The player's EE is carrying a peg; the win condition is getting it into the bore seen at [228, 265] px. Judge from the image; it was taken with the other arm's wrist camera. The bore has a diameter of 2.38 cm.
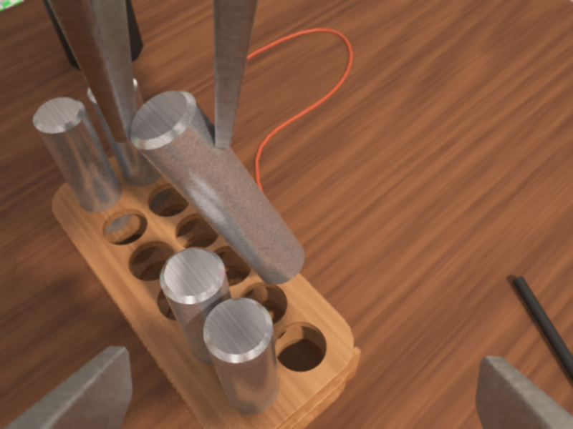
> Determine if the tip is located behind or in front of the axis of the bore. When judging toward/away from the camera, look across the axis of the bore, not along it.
in front
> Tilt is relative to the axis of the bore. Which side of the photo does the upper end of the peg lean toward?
The left.
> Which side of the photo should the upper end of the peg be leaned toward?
The right.
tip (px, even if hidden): (281, 262)
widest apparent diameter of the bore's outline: 48 px
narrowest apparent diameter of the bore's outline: 40 px
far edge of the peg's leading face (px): (278, 245)
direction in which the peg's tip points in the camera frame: [0.37, 0.53, 0.77]
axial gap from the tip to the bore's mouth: 23.0 mm
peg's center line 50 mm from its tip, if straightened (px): (277, 194)
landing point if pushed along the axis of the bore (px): (283, 286)
